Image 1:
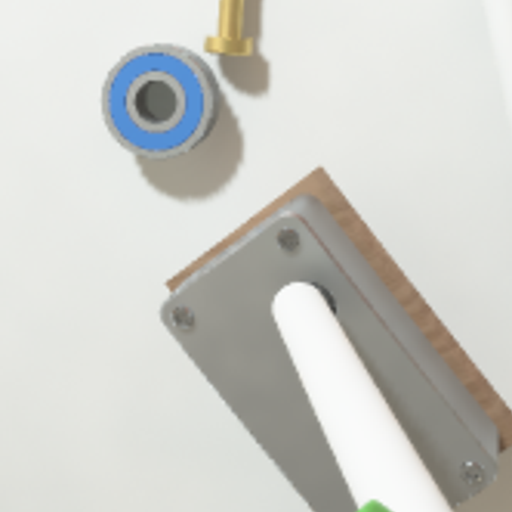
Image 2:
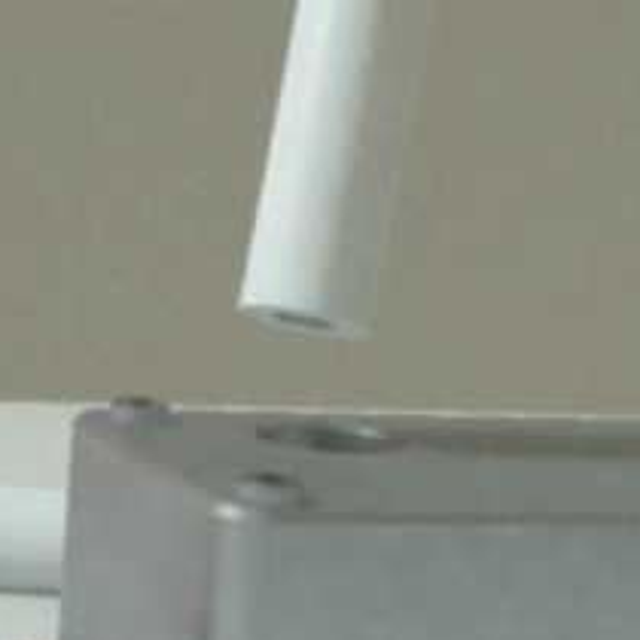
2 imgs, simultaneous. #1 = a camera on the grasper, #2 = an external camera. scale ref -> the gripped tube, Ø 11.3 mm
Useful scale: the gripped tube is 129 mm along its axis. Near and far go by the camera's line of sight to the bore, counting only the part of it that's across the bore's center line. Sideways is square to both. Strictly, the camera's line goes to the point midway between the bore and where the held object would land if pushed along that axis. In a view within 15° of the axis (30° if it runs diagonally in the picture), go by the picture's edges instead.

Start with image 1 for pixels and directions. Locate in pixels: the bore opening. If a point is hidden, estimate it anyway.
x=307, y=310

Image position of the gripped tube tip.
x=298, y=308

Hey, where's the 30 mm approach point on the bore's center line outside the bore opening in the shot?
x=283, y=351

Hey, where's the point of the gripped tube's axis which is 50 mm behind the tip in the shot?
x=341, y=390

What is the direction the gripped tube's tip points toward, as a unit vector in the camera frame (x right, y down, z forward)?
[-0.19, -0.07, 0.98]

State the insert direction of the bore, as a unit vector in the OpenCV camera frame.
[0.12, -0.05, 0.99]

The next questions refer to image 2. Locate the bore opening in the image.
x=330, y=437

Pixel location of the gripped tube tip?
x=304, y=321

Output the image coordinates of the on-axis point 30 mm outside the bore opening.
x=363, y=82

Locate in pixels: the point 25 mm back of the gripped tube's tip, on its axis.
x=359, y=35

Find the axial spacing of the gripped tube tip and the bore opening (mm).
9.7 mm

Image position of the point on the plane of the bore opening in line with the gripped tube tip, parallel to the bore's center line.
x=293, y=432

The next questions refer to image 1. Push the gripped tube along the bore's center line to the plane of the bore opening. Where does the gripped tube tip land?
x=306, y=296

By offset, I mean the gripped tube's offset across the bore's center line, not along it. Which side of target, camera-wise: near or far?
Near.

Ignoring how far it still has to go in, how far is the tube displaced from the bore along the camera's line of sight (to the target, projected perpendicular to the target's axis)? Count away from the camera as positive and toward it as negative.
-2.7 mm

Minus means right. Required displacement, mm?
-1.8 mm

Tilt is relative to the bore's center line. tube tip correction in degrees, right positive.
16

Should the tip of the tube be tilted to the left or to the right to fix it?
The tip should be tilted to the right.

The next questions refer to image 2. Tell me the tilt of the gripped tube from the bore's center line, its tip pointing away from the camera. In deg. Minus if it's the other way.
-17
